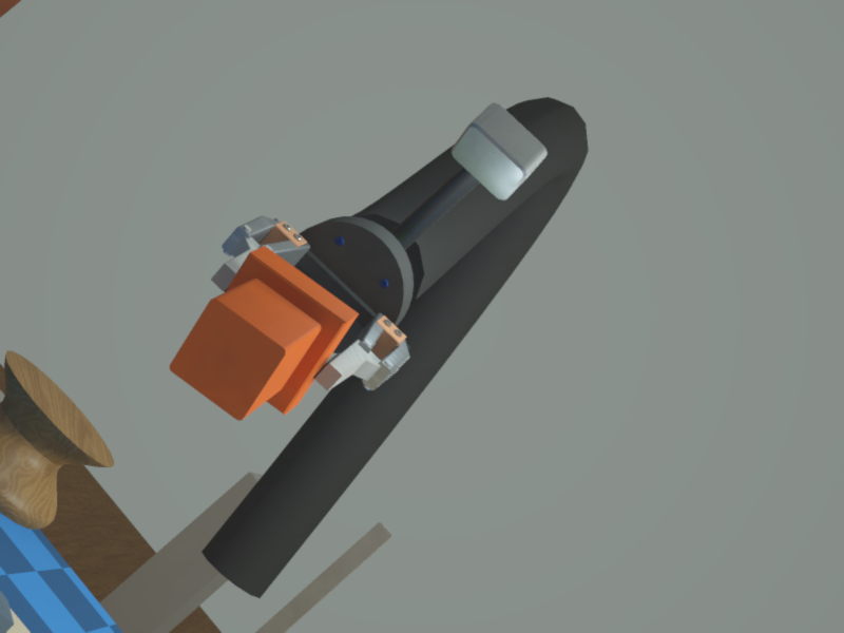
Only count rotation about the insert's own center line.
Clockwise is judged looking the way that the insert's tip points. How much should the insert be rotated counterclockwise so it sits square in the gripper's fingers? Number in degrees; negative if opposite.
8
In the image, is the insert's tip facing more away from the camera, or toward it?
Toward
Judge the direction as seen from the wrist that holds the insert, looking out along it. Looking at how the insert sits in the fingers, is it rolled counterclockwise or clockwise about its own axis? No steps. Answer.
Clockwise
